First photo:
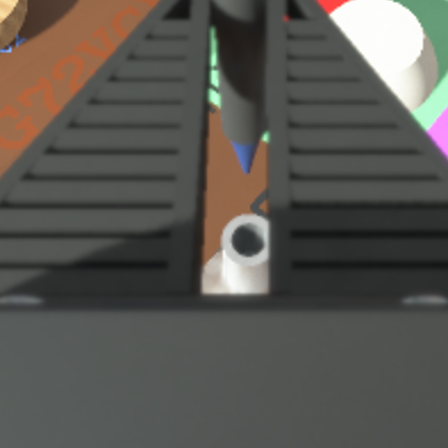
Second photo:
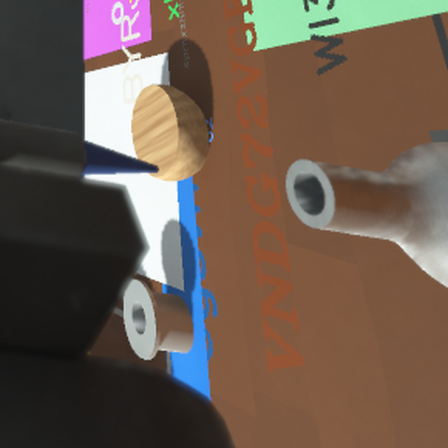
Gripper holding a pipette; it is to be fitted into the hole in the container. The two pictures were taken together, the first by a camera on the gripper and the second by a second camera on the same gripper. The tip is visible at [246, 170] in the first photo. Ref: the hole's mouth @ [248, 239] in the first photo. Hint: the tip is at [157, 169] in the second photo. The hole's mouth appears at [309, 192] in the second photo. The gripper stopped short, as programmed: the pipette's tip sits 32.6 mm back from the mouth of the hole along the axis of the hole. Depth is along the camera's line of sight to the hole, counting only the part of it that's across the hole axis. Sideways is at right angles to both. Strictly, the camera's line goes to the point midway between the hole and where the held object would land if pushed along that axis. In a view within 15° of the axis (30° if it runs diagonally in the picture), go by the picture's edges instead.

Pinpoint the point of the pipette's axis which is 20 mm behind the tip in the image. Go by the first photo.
[244, 113]

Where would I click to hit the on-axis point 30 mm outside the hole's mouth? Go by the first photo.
[245, 174]

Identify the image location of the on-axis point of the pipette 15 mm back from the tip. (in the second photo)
[82, 156]

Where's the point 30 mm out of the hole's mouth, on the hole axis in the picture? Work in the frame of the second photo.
[168, 169]

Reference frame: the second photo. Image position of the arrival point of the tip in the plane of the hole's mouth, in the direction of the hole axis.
[311, 194]

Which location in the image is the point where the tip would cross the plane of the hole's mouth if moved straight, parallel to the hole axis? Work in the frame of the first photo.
[249, 242]

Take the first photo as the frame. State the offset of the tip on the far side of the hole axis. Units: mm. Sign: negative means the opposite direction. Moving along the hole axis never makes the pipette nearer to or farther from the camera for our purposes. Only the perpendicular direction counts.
-1

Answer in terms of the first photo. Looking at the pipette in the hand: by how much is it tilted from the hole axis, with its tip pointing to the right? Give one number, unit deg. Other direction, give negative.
0.0
